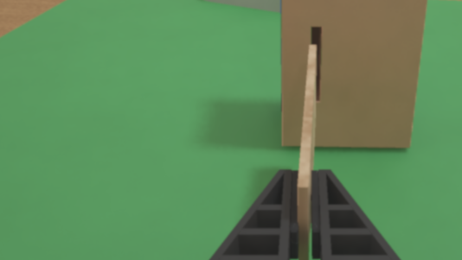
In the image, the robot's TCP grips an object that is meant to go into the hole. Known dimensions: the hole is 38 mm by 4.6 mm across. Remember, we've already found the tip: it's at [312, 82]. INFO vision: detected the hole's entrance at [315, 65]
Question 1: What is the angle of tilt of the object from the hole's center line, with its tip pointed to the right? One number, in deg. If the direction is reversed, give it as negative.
2

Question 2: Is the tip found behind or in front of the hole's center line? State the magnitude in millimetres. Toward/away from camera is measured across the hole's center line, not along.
behind, 1.2 mm

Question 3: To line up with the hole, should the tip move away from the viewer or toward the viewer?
toward

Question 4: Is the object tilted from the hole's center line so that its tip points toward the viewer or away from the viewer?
toward

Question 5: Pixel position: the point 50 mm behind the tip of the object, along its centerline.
[308, 149]

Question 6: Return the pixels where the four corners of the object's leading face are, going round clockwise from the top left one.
[309, 44], [316, 44], [315, 117], [309, 117]

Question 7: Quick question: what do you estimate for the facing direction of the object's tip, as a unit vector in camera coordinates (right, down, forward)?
[0.04, -0.47, 0.88]

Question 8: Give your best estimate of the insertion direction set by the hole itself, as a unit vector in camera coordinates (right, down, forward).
[0.01, -0.44, 0.90]

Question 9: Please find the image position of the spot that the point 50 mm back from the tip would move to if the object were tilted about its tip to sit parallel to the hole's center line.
[313, 145]

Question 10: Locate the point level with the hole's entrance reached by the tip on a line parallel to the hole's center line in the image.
[312, 67]
